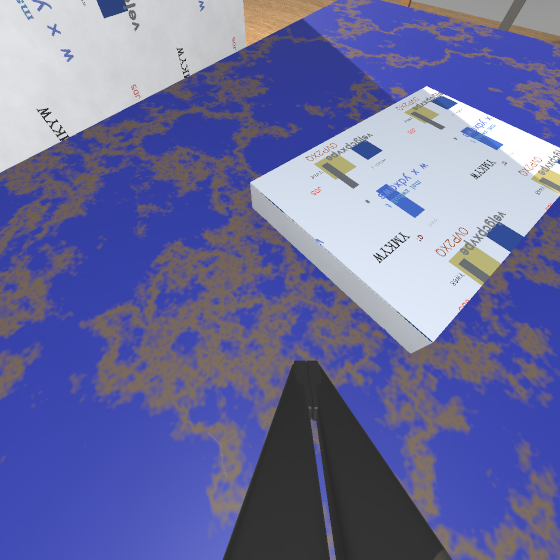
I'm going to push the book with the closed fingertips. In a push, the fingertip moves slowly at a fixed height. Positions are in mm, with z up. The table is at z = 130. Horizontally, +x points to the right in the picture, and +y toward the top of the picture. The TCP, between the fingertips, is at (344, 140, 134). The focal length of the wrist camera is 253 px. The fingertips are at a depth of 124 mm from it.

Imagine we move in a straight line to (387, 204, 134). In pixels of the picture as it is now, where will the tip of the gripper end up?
(371, 258)

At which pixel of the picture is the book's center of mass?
(420, 184)

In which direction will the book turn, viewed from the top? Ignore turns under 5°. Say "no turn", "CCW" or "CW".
no turn

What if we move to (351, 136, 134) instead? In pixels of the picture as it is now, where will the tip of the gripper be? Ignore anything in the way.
(321, 374)

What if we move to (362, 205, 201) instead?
(365, 155)
